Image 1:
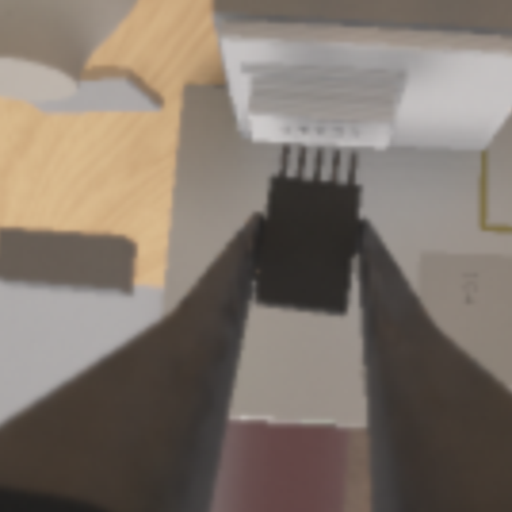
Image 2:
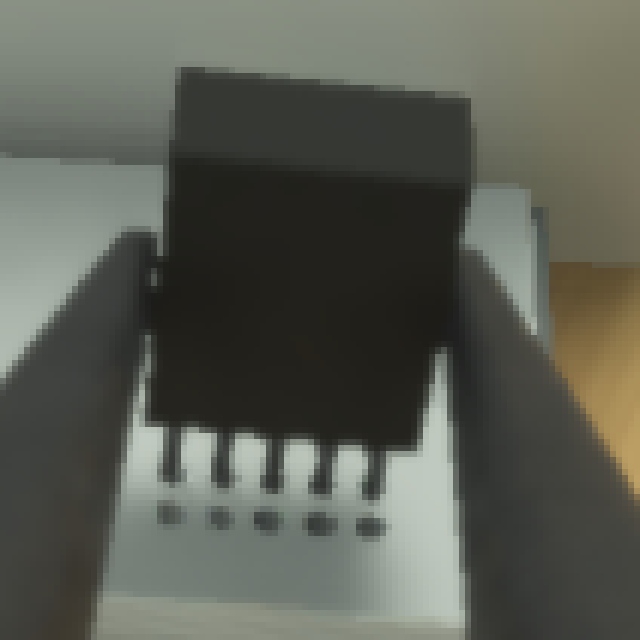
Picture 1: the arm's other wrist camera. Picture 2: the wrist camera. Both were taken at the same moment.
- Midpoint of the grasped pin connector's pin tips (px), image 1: (320, 150)
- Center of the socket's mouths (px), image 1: (320, 132)
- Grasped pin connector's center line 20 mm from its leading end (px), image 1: (308, 247)
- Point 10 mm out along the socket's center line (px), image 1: (318, 179)
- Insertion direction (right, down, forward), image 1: [0.07, -0.96, 0.28]
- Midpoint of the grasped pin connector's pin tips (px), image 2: (271, 463)
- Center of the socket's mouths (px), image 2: (271, 499)
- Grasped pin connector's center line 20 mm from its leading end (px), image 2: (302, 264)
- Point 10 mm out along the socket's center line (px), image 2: (276, 405)
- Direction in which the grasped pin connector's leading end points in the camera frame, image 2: [-0.06, 0.75, 0.66]
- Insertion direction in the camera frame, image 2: [0.00, 0.75, 0.66]
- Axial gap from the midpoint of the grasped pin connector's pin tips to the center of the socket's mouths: 4 mm
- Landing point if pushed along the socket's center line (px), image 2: (270, 500)
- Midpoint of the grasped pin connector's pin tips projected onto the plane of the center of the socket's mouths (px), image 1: (321, 132)
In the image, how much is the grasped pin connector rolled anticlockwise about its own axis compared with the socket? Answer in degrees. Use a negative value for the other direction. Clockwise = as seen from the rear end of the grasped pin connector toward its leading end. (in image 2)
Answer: 0
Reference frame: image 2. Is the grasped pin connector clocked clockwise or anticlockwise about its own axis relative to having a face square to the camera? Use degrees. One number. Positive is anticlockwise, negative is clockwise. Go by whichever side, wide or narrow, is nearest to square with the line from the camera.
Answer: 4
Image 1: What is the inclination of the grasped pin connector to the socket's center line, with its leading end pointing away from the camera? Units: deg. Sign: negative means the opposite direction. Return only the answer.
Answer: 0
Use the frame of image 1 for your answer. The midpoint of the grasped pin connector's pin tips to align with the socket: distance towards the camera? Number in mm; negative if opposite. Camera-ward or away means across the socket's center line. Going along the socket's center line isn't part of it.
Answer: 0
